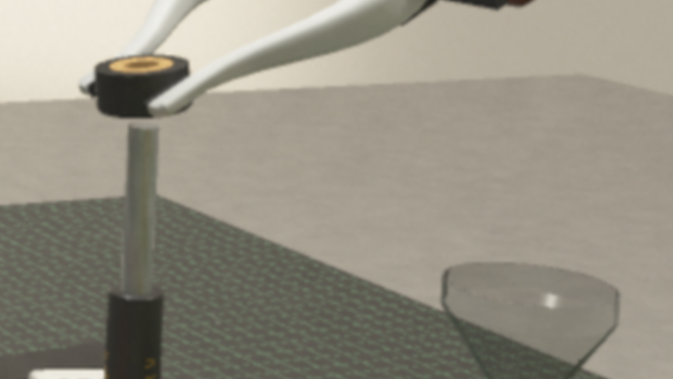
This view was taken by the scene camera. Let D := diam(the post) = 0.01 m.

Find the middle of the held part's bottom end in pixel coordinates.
(144, 108)
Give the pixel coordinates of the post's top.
(143, 125)
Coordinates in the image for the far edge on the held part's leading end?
(144, 97)
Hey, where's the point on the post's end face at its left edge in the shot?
(127, 124)
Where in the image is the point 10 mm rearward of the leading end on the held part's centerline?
(142, 77)
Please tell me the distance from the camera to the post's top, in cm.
69.4 cm
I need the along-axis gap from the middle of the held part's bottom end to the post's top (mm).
5 mm
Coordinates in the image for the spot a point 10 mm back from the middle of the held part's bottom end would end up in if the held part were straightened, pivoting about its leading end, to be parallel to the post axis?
(146, 76)
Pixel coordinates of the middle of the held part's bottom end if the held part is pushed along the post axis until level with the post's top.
(143, 125)
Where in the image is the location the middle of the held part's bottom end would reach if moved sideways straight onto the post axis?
(144, 108)
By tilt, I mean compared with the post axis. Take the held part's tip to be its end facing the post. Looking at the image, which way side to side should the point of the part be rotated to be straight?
Left
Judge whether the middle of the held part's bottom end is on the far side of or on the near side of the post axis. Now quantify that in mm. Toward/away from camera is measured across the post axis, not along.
Can't tell exactly from this view: probably between 6 mm to the near side and 10 mm to the far side. A closer look or another angle would help.
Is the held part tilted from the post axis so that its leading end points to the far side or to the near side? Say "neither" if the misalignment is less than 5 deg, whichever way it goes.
neither
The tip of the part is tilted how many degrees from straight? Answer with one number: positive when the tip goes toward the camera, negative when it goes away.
-3°
